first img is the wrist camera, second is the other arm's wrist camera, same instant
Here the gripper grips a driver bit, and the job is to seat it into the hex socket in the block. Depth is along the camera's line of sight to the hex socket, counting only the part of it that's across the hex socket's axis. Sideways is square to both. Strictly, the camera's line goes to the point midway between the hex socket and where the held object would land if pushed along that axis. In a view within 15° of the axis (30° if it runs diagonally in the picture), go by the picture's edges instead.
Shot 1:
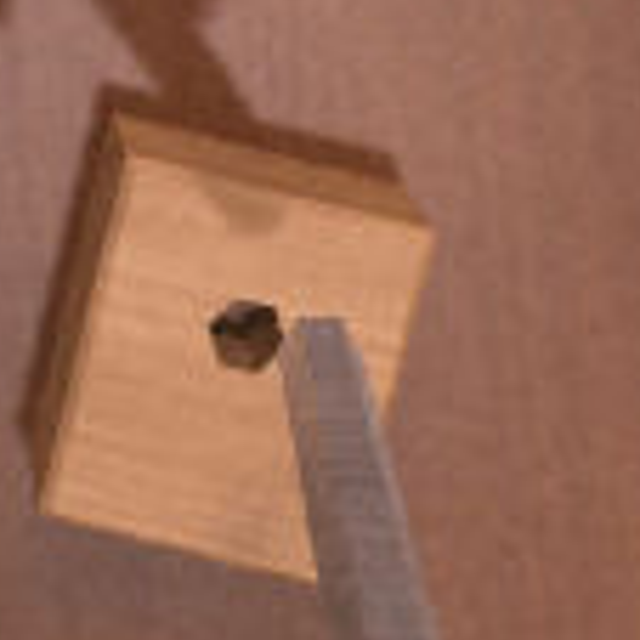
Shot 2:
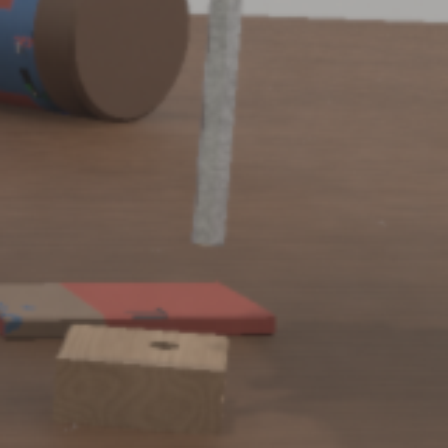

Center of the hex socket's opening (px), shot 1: [247, 336]
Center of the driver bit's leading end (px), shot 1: [319, 352]
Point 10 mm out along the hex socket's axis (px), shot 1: [269, 391]
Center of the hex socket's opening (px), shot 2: [164, 345]
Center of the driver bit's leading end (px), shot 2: [207, 245]
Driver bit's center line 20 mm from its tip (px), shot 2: [216, 121]
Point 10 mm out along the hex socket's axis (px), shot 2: [168, 286]
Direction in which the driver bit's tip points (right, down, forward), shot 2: [-0.06, 0.99, 0.13]
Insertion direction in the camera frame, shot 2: [-0.05, 0.97, 0.23]
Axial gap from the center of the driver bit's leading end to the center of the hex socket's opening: 17 mm
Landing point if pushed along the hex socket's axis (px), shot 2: [199, 349]
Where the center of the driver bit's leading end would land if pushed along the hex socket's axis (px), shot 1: [275, 259]
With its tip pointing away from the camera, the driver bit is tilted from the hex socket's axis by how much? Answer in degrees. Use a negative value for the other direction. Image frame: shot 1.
3
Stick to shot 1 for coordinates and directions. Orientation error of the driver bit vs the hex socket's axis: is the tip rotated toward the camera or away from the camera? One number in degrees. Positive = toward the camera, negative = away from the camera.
-3
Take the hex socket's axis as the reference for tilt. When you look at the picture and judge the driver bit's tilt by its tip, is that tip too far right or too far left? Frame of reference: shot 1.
The tip is too far right.
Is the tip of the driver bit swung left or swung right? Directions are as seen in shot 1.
It's swung right.
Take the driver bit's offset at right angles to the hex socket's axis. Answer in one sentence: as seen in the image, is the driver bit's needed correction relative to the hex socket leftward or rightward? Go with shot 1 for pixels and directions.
Its needed correction is leftward.
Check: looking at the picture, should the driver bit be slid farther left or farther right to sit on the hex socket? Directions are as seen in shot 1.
Farther left
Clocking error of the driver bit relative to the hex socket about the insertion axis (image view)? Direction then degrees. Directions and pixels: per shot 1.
CCW 13 deg
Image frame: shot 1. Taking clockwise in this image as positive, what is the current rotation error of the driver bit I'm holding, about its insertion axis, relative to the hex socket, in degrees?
-13°
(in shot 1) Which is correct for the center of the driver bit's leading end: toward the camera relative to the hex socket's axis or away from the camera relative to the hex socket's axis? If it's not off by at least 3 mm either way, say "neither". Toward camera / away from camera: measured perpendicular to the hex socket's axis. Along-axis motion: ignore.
Toward
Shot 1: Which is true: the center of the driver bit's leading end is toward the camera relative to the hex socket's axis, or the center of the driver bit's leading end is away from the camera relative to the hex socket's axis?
Toward
